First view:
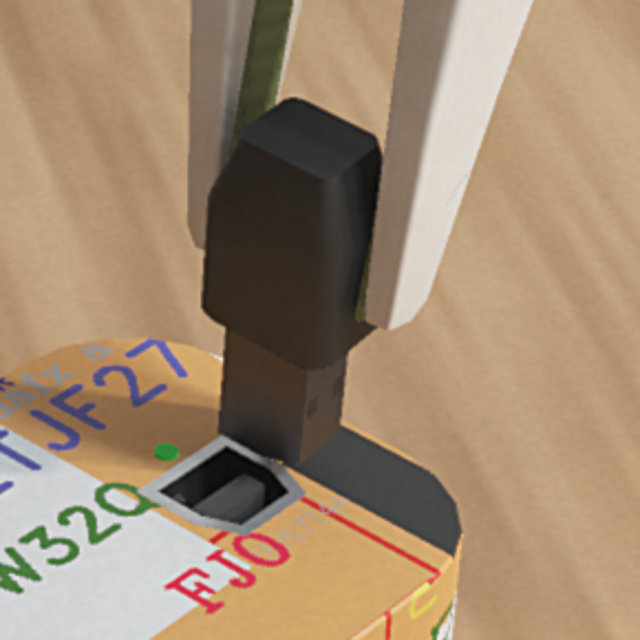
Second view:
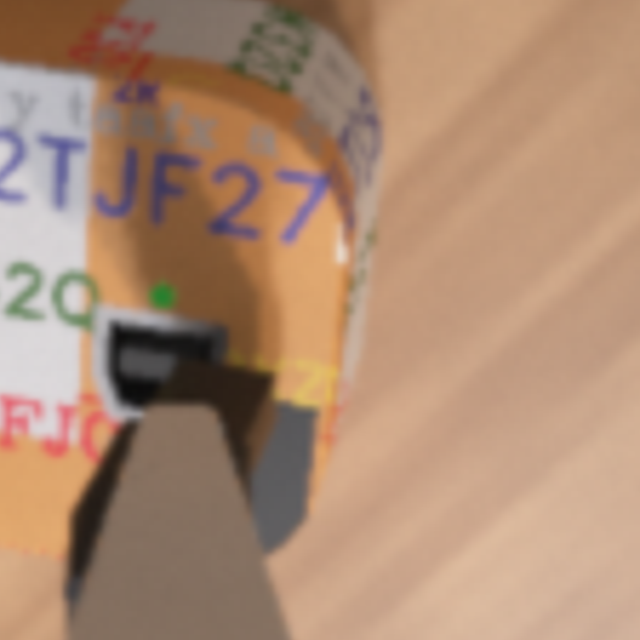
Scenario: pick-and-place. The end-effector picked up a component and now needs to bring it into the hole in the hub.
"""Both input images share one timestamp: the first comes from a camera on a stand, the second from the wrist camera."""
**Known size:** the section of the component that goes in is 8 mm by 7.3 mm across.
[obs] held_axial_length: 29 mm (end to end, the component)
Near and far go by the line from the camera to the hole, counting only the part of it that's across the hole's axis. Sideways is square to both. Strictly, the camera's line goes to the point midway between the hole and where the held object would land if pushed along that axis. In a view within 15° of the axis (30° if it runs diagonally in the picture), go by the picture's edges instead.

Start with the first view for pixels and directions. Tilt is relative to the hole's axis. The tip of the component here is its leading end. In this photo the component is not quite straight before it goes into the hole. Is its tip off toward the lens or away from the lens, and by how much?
Away from the lens, 5.4°
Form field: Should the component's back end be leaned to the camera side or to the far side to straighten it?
The back end should be leaned 5.4° to the far side.
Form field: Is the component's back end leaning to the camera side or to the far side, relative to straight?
The back end leans 5.4° to the camera side.
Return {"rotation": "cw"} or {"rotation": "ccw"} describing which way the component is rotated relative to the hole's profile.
{"rotation": "ccw"}
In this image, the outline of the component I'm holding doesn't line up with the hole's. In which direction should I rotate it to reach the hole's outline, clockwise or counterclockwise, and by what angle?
Clockwise, 3.8°.
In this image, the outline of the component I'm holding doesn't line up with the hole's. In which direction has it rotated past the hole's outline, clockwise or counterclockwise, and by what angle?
Counterclockwise, 3.8°.
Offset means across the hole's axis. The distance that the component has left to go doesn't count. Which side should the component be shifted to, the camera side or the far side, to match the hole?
The camera side, 4.7 mm.
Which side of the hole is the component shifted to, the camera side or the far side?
The far side, 4.7 mm.
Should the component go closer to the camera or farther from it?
Closer
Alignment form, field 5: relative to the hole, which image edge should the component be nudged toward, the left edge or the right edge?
Left edge
